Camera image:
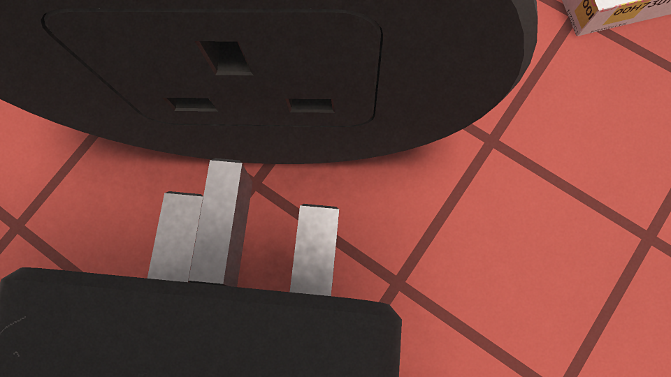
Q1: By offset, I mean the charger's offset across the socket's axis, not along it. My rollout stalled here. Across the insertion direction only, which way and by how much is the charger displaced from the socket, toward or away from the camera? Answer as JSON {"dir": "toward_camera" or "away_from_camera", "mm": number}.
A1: {"dir": "toward_camera", "mm": 5}
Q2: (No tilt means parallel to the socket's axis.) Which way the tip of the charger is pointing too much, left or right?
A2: It points too much to the right.
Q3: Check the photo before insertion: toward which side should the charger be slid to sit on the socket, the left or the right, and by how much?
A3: The left, 2 mm
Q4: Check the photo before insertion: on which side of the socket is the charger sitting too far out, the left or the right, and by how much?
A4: The right, 2 mm
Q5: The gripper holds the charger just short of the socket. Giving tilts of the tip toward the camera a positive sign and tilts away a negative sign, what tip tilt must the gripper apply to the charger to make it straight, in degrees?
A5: +2.1°
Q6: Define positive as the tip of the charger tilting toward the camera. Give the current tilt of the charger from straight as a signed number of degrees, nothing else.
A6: -2.1
